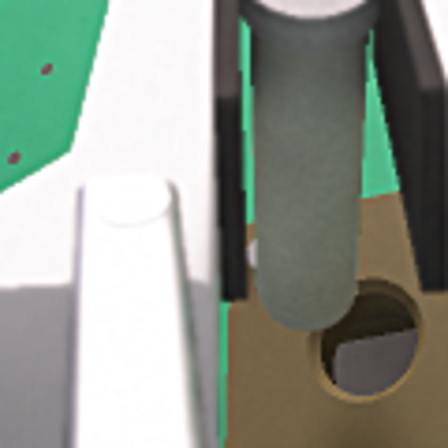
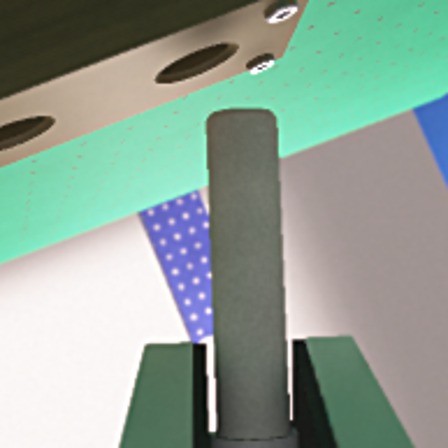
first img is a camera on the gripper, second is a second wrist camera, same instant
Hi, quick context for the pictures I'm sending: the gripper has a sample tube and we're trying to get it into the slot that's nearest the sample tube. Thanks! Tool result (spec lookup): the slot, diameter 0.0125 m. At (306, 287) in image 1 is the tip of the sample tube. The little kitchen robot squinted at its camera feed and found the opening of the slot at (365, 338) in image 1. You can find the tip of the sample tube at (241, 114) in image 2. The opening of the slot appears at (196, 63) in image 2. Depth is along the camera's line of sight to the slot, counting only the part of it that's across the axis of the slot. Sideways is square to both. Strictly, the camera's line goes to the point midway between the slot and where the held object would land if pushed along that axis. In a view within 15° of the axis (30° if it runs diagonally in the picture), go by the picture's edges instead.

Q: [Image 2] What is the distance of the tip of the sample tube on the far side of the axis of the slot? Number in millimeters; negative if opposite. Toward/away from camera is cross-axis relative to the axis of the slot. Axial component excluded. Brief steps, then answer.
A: Image 2: tip at (241, 114), slot at (196, 63)
Image 1: tip at (306, 287), slot at (365, 338)
Let g be the gap along the axis, d the offset away from image 2's camera, and s the offset to the right in image 2
s ≈ 3.5 mm
In image 2 it looks 10.5 mm out along the axis: 0.97 g + 0.25 d = 10.5
In image 1 it looks 8.4 mm out along the axis: 0.53 g + 0.79 d + 0.3 s = 8.4
Solving: g = 10.2 mm, d = 2.5 mm
=> 2.5
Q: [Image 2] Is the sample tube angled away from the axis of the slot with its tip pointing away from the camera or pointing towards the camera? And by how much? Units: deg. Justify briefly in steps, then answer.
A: If it were straight, the sample tube would be seen about 80° from end-on
It's seen about 78° from end-on
Its tail end leans 80 - 78 = 2° towards the camera, so its tip points away from the camera
=> Away, 2°
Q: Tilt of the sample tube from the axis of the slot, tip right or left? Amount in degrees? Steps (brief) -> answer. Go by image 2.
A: Tip at (241, 114)
50 mm back along its center line: (253, 423)
If it were straight, that would be at (362, 398)
The difference has a component of 109.8 px left
At about 6.26 px/mm, that's 109.8 / 6.26 = 17.5 mm
Its tail end leans asin(17.5 / 50) = 20° that way, so its tip points right
=> Right, 20°
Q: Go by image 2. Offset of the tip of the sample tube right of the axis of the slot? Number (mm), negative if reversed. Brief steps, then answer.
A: Tip at (241, 114), slot at (196, 63)
Gap along the axis ≈ 10.3 mm
Pushed straight in, it lands at (217, 58)
Its miss has a component of 20.9 px right
Scale that way ≈ 6.04 px/mm
Offset = 20.9 / 6.04 = 3.5 mm
=> 3.5
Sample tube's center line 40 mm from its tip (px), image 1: (308, 70)
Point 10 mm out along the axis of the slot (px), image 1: (337, 296)
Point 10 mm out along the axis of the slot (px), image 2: (220, 119)
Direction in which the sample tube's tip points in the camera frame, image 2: [-0.04, -0.99, 0.12]
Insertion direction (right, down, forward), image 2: [-0.39, -0.92, 0.10]
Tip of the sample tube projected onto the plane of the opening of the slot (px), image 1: (335, 329)
